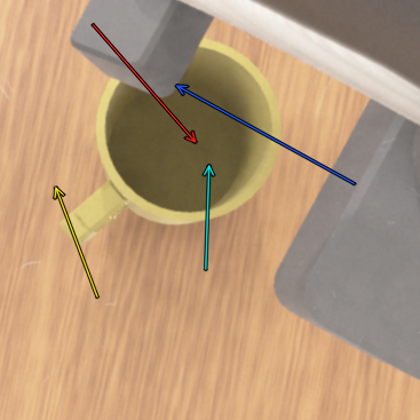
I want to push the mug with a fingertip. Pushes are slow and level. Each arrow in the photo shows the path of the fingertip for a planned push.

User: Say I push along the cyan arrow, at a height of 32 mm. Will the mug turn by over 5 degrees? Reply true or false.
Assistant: true
